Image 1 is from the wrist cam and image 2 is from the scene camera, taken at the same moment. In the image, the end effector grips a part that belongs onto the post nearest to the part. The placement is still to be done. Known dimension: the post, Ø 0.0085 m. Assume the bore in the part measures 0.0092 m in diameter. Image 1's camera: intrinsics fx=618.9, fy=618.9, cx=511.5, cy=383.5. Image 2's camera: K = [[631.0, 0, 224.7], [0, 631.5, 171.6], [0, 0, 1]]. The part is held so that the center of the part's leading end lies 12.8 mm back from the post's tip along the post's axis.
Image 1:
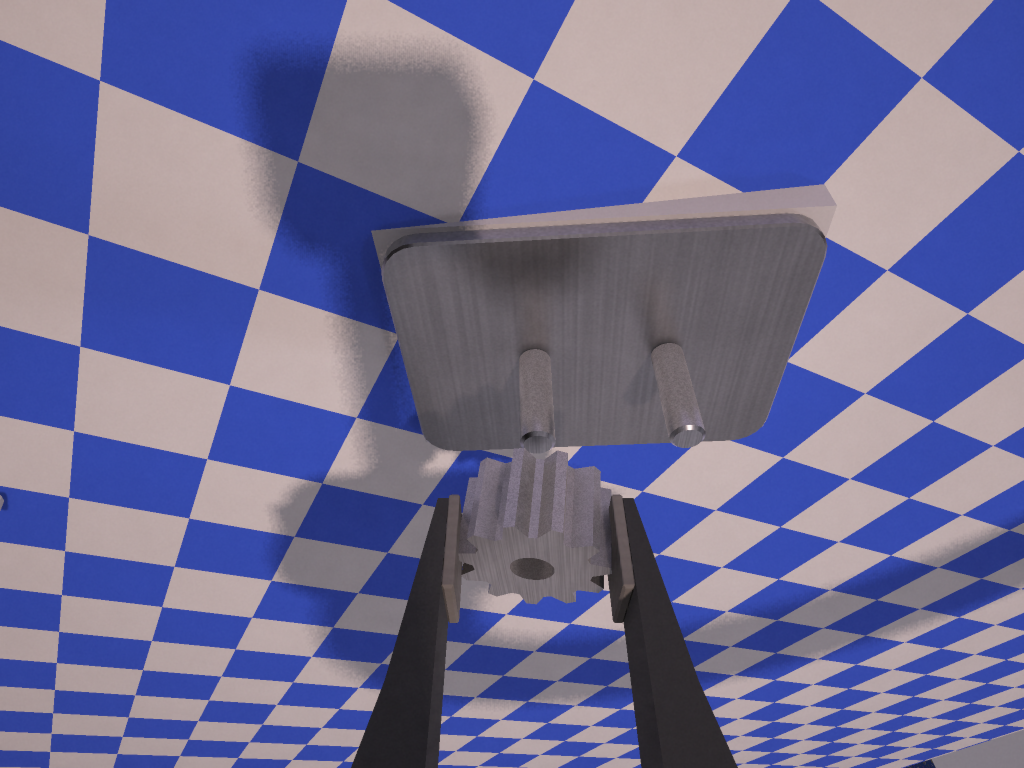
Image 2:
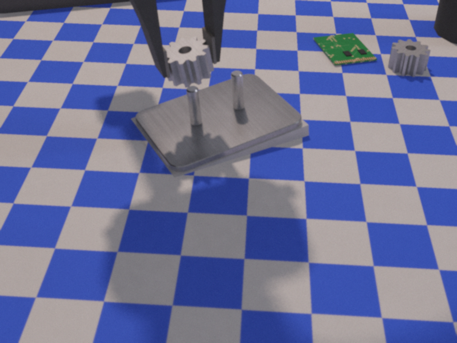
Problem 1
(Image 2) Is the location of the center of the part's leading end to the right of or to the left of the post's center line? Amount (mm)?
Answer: right, 0.3 mm

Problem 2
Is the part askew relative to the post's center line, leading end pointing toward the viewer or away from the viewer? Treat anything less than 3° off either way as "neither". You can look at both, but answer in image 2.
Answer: neither

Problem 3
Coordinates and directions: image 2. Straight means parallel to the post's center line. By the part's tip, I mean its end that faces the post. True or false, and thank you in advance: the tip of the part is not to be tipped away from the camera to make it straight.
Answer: True

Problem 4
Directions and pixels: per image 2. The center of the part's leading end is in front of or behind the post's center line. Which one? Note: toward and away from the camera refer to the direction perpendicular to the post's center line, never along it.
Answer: in front

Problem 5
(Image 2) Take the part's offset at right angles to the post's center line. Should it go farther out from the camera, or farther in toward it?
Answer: Farther out from the camera, 0.9 mm.

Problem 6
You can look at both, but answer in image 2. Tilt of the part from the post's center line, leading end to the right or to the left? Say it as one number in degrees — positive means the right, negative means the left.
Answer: 6
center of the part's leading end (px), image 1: (539, 492)
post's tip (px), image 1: (537, 444)
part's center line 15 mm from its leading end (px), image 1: (533, 552)
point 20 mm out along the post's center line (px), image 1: (540, 517)
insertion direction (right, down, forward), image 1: [0.00, -0.72, 0.69]
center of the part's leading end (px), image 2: (190, 73)
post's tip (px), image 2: (192, 88)
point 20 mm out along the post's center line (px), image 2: (189, 63)
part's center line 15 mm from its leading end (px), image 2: (186, 54)
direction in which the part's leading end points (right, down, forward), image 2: [0.17, 0.72, 0.68]
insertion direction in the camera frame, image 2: [0.07, 0.75, 0.65]
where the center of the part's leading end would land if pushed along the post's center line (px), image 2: (192, 89)
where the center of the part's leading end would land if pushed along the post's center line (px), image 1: (537, 447)

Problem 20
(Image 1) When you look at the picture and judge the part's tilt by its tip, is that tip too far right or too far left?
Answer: The tip is too far right.

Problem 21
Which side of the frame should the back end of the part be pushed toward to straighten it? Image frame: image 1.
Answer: Right
